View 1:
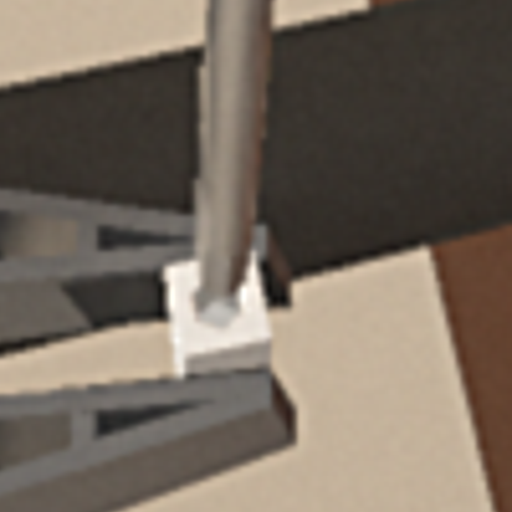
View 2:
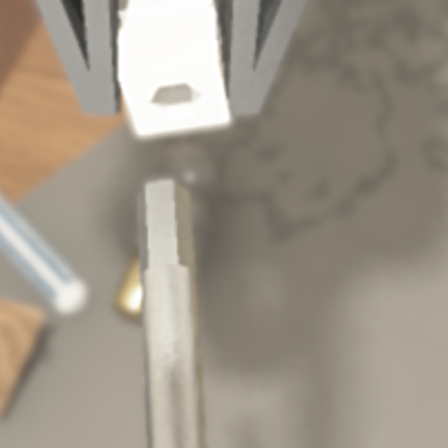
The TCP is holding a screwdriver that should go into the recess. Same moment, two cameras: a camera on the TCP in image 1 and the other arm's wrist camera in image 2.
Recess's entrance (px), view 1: [218, 302]
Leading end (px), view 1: [221, 274]
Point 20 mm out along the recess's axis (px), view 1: [214, 220]
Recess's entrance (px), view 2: [176, 101]
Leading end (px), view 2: [162, 191]
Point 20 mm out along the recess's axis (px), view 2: [184, 261]
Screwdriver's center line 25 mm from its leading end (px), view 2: [175, 420]
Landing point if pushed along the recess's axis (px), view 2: [159, 105]
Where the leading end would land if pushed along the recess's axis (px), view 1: [223, 318]
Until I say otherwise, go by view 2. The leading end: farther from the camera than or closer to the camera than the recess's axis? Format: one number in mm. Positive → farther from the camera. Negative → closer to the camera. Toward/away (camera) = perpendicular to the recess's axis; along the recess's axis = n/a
0.5
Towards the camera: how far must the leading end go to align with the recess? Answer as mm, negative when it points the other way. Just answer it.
0.5
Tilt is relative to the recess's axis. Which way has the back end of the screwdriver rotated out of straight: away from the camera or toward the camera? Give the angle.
Away from the camera, 3°
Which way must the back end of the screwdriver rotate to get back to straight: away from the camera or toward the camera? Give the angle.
Toward the camera, 3°
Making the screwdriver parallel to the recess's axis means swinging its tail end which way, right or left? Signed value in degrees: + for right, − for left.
-1
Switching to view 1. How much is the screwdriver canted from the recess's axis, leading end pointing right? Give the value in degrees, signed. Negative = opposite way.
-3
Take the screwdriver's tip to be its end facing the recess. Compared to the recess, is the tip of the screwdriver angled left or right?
Left.
